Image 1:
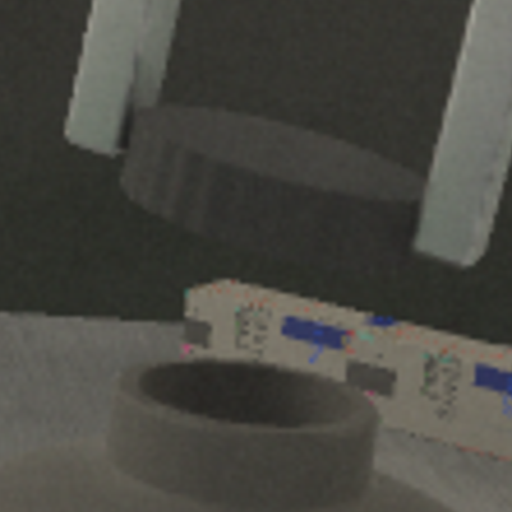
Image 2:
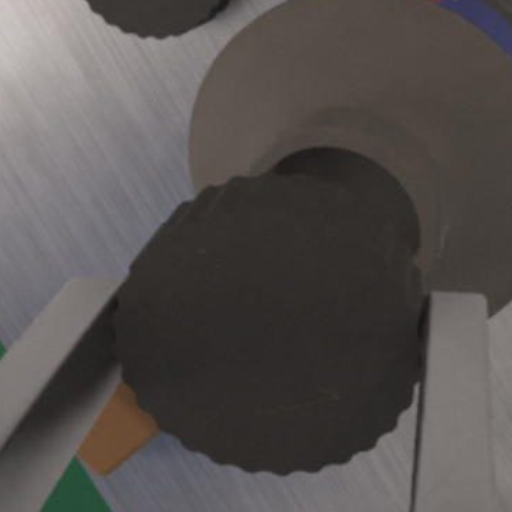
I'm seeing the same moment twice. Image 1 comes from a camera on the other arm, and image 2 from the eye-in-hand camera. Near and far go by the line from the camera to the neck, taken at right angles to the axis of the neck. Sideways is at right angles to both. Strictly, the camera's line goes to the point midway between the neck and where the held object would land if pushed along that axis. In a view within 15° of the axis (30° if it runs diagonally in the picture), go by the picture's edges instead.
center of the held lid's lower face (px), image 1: (268, 219)
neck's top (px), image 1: (247, 392)
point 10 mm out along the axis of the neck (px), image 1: (253, 335)
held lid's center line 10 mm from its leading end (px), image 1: (283, 161)
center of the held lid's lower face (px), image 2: (283, 304)
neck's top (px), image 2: (334, 228)
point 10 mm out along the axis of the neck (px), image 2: (319, 252)
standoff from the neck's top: 0.0295 m
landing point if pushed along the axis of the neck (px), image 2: (334, 223)
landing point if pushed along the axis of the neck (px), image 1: (249, 391)

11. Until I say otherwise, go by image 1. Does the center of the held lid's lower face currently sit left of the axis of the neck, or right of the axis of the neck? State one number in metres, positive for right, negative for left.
0.0003

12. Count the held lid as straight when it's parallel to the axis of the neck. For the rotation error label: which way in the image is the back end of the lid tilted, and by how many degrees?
Right, 8°

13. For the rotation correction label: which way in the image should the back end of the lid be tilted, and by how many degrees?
Left, 8°

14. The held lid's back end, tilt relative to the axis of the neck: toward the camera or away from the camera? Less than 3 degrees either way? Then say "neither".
neither

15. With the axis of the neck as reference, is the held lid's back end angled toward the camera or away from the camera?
toward

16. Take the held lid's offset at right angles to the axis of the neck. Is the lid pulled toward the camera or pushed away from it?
pushed

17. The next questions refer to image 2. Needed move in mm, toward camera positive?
-1.1 mm

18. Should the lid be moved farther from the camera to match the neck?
Yes
